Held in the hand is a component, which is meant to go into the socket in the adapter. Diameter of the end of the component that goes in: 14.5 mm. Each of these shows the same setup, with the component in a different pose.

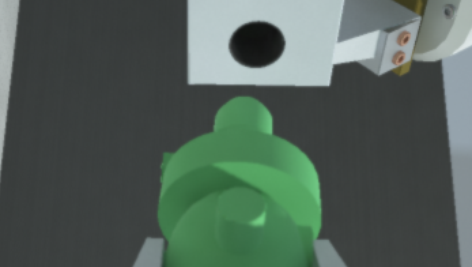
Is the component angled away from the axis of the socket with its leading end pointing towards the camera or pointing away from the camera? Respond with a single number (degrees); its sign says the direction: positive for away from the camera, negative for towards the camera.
1
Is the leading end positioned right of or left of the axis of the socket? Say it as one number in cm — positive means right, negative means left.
-0.46
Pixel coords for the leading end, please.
(244, 112)
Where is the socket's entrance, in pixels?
(256, 45)

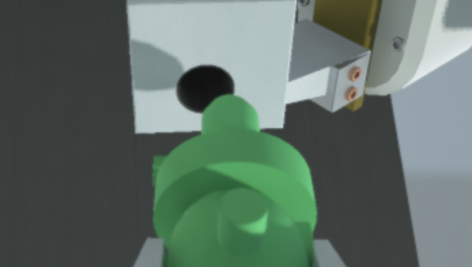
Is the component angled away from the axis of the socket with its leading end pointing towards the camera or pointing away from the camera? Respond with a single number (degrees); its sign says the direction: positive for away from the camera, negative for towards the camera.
-3
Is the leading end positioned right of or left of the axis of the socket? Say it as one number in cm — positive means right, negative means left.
0.54
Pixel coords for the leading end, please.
(229, 111)
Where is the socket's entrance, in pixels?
(205, 89)

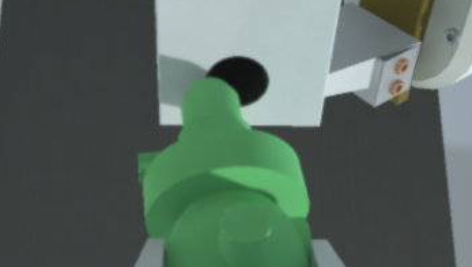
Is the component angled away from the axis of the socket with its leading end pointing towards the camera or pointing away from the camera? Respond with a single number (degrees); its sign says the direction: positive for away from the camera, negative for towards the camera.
-8
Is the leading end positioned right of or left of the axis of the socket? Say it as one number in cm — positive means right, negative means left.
-0.73
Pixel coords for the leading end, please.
(207, 93)
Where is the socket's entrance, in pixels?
(236, 82)
